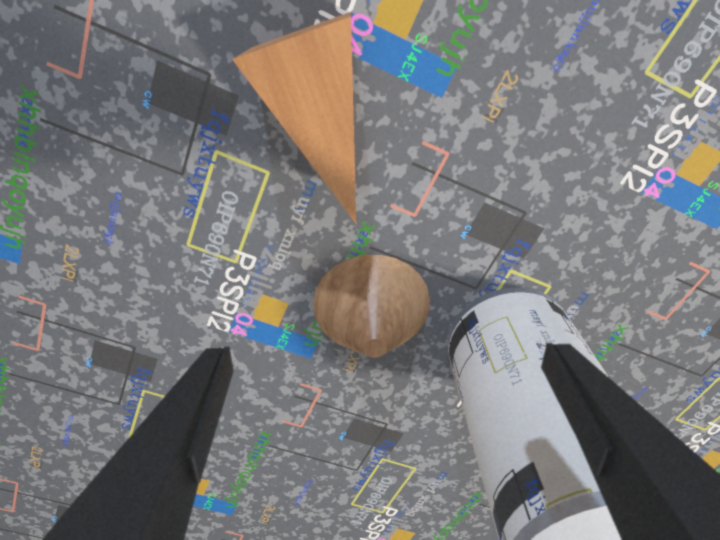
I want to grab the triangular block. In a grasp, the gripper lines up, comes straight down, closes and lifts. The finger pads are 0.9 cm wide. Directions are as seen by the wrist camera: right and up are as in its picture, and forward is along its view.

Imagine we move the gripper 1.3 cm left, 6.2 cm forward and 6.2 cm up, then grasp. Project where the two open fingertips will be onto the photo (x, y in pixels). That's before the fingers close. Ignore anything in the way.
[240, 173] and [453, 172]

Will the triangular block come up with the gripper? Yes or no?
Yes
